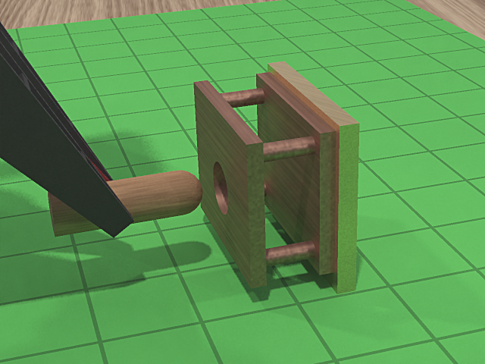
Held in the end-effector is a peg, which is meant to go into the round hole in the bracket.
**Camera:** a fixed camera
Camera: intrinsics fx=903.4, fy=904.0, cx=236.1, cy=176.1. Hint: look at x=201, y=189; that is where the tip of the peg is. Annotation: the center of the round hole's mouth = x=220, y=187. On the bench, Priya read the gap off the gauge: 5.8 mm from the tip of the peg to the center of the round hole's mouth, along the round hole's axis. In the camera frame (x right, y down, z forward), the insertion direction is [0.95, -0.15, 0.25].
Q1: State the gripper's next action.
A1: It's lined up and straight, so slide it straight in.

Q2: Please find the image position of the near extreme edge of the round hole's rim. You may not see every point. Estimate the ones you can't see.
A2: x=227, y=186

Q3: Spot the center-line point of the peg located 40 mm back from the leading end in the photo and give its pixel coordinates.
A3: x=64, y=211

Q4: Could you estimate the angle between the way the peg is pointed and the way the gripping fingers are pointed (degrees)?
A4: 56°

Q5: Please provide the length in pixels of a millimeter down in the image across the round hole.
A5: 3.4

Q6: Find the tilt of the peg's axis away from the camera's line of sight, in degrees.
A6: 78°
